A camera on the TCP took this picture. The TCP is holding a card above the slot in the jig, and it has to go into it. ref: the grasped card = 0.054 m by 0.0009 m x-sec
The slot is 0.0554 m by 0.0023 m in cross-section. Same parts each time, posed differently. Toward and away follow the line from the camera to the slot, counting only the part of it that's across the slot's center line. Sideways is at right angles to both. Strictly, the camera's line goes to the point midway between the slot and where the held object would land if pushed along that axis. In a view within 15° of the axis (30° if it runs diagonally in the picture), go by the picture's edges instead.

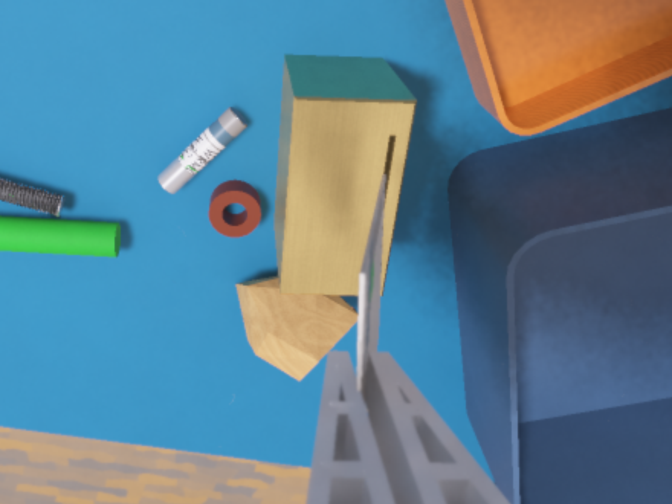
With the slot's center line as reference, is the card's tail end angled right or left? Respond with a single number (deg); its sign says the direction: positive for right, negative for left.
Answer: -9
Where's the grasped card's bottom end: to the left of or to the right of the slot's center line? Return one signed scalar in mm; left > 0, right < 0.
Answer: +5.5
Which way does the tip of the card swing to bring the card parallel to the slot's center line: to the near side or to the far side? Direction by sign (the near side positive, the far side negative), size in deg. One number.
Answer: +16
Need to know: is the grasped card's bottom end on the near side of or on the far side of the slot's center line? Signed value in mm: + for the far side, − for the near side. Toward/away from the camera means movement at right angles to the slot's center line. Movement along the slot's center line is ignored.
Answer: +1.8
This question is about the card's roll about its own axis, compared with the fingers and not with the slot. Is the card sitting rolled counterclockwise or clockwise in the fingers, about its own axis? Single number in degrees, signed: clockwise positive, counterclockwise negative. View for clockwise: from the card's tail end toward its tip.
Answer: -4
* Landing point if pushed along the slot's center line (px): (367, 221)
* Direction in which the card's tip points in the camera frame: [0.24, -0.33, 0.91]

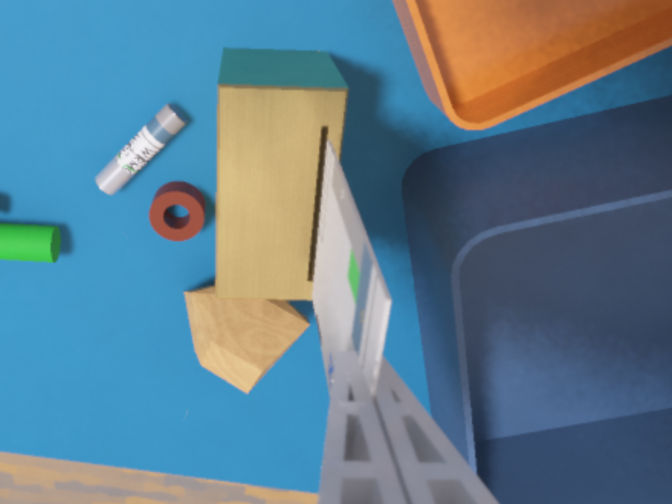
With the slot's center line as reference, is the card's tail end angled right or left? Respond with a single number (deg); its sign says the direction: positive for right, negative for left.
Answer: 0
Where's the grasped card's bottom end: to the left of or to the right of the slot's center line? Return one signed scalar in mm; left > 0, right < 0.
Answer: 0.0
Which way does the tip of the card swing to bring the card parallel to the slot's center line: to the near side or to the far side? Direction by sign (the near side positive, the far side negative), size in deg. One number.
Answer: 0
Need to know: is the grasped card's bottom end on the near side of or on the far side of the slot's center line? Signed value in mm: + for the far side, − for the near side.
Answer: 0.0
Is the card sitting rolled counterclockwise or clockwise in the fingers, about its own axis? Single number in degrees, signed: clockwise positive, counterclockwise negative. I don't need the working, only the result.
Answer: 0
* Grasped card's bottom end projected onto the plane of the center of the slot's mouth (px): (317, 208)
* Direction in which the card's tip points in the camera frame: [-0.01, -0.48, 0.87]

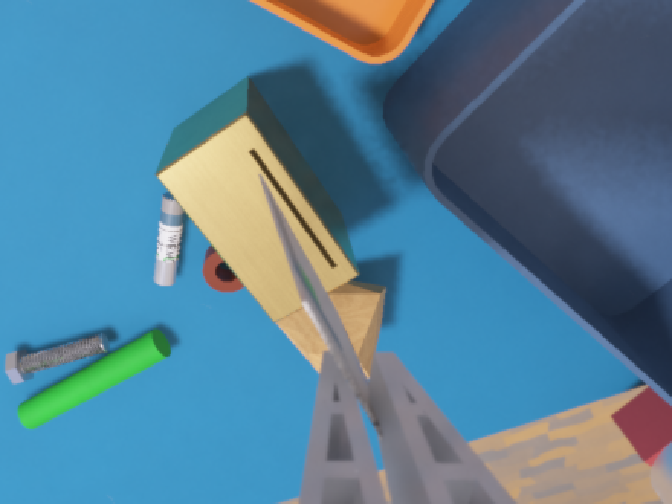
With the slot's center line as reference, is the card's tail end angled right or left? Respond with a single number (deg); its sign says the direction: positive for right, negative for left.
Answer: +6
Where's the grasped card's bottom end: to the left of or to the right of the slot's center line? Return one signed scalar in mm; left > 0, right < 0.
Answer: +0.2
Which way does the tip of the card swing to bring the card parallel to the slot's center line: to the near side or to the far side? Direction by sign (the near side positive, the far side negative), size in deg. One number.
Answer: +4
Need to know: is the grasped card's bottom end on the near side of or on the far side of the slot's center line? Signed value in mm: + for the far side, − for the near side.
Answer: -0.5
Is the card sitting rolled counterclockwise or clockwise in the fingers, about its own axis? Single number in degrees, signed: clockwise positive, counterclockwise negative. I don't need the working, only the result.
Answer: -30
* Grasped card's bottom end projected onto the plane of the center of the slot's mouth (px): (294, 210)
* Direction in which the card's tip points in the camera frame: [-0.08, -0.38, 0.92]

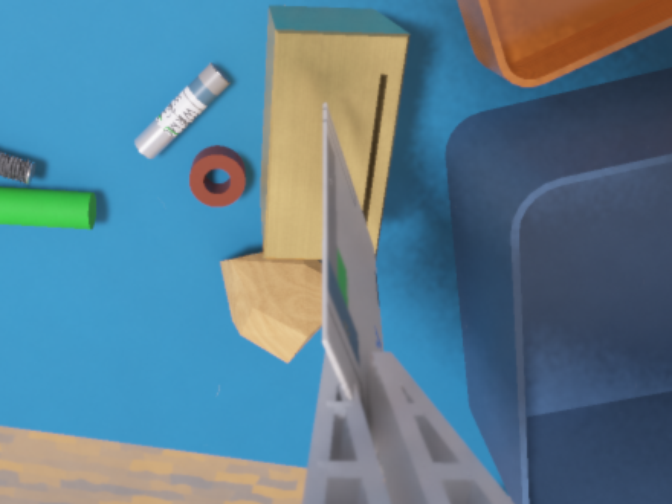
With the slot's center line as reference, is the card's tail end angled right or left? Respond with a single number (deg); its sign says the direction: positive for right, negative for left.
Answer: -11
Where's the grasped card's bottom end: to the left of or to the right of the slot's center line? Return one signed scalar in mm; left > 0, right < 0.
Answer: +8.1
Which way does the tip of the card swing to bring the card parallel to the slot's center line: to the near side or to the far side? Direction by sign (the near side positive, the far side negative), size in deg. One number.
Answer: -8
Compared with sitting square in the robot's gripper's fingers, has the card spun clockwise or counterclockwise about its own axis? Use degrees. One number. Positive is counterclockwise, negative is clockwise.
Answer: +23
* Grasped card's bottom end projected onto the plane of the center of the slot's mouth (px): (343, 164)
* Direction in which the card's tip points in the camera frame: [0.09, -0.65, 0.75]

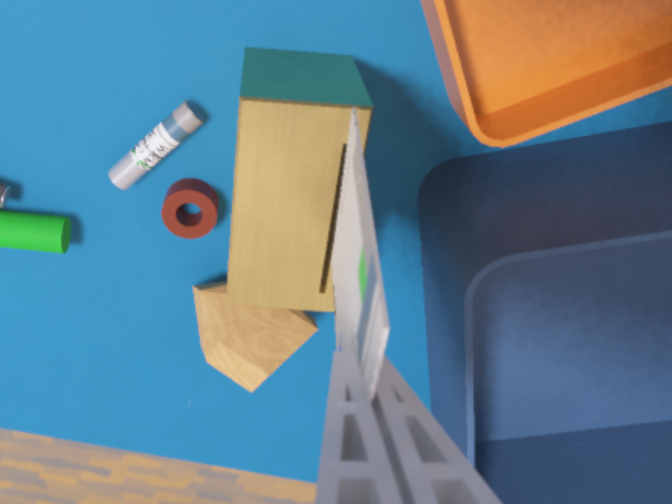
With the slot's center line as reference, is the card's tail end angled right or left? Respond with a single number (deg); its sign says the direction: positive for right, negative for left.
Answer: -4
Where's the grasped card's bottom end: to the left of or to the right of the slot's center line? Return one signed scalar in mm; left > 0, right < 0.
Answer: -4.8
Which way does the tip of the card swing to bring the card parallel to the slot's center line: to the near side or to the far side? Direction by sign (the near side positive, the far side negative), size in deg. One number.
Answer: -5
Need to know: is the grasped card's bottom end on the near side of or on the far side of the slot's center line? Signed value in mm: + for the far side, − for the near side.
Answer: -14.1
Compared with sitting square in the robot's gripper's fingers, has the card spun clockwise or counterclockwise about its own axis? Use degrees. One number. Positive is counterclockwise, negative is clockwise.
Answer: +1
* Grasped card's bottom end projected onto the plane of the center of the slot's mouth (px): (340, 182)
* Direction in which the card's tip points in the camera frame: [0.07, -0.62, 0.78]

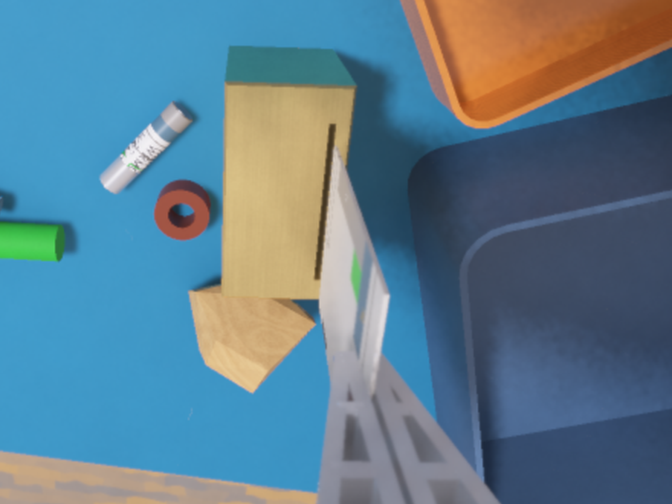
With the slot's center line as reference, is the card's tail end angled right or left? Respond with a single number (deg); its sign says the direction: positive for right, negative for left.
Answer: -1
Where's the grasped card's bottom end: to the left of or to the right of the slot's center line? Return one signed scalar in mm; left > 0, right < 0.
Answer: +0.8
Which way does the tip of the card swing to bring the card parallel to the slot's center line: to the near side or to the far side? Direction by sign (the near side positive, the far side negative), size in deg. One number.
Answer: +2
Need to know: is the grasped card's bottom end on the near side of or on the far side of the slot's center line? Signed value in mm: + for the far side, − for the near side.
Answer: +3.0
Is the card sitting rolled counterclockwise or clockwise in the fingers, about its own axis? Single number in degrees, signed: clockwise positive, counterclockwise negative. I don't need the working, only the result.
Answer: 0
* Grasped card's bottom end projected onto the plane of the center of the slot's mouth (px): (324, 216)
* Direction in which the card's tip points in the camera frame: [0.02, -0.46, 0.89]

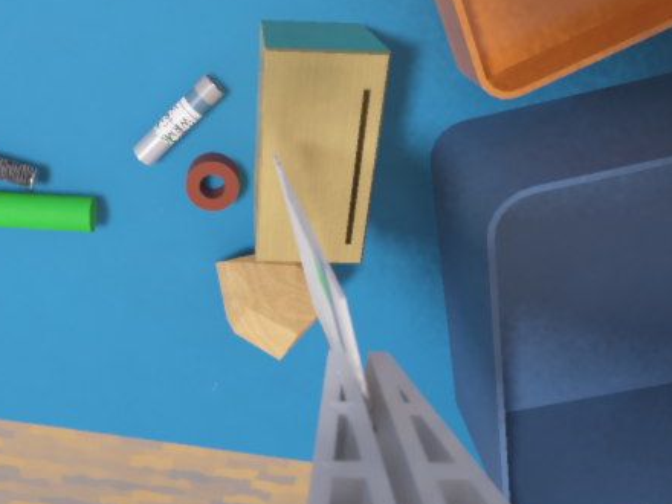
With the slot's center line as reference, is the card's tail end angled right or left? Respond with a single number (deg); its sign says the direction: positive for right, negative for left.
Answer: +6
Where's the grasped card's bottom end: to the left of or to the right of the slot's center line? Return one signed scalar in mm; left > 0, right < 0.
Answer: +24.6
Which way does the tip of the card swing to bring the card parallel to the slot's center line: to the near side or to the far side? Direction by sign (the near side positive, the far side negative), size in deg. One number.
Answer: +1
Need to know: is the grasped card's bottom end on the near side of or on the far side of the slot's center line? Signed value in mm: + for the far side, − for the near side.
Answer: +4.2
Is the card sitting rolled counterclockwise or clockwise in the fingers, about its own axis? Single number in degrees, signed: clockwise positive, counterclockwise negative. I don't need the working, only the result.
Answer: -17
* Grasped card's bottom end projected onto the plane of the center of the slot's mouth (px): (290, 203)
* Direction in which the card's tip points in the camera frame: [-0.10, -0.44, 0.89]
